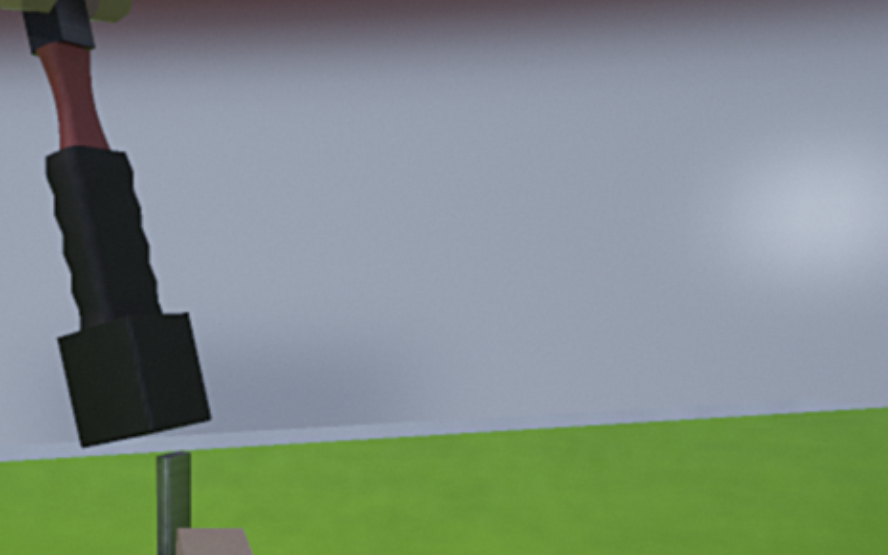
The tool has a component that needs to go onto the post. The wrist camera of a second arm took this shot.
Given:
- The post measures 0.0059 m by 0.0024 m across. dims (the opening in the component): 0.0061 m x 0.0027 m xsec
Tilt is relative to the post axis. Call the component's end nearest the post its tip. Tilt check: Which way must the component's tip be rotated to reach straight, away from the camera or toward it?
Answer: The tip must be rotated 10.3° away from the camera.
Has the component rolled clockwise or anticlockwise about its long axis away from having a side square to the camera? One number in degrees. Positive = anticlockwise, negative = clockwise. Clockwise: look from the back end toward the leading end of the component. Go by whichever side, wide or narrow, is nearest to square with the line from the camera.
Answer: -33.0
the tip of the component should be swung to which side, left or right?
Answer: left
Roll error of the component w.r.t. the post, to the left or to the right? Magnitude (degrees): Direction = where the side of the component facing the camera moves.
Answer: right, 8.1 deg
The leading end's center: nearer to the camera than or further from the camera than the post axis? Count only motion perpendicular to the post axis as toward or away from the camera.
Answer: further
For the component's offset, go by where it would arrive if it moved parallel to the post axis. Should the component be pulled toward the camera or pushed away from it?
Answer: pulled
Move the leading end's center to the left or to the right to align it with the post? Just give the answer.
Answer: right
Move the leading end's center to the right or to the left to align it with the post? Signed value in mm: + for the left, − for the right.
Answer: -3.8
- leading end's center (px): x=147, y=434
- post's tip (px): x=173, y=454
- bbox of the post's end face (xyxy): [156, 450, 191, 457]
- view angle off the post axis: 79.4 deg
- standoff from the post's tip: 2.4 mm
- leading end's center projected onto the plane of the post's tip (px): x=147, y=450
